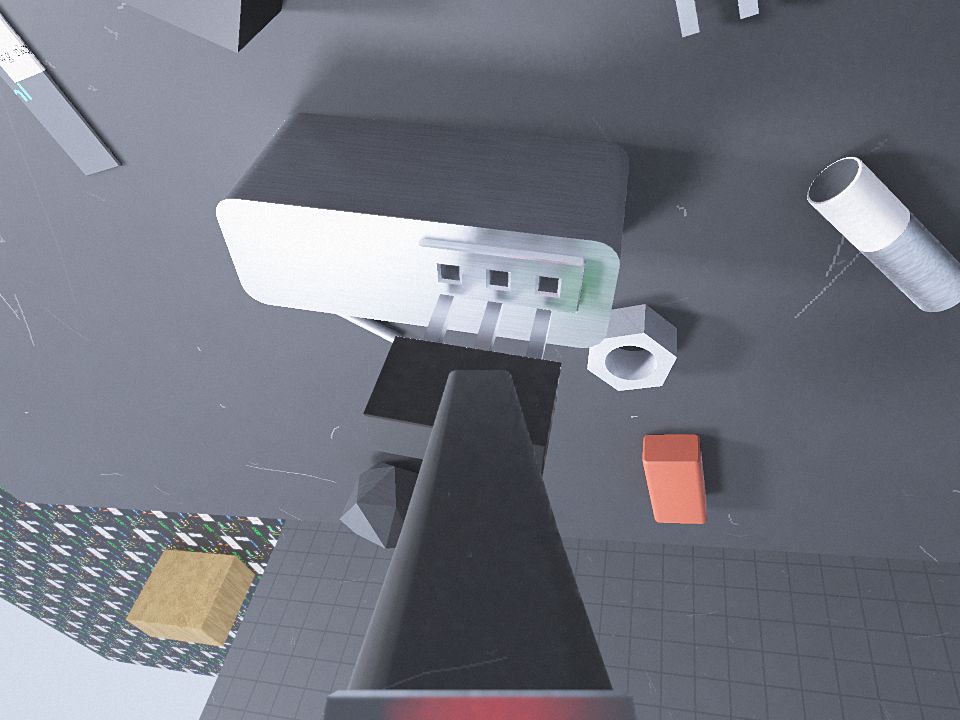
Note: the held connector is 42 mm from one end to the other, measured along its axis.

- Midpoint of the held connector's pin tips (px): (495, 307)
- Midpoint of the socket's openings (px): (498, 280)
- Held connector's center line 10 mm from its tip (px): (486, 336)
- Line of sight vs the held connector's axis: 46°
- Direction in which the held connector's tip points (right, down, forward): [0.22, -0.74, 0.63]
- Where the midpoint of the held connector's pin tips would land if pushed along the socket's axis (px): (497, 299)
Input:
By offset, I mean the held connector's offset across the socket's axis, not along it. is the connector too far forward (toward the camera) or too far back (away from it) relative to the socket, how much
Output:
too far back, 6.0 mm
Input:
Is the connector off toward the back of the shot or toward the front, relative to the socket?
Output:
Toward the back
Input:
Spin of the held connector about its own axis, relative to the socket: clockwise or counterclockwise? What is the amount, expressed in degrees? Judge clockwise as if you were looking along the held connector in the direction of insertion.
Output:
0°
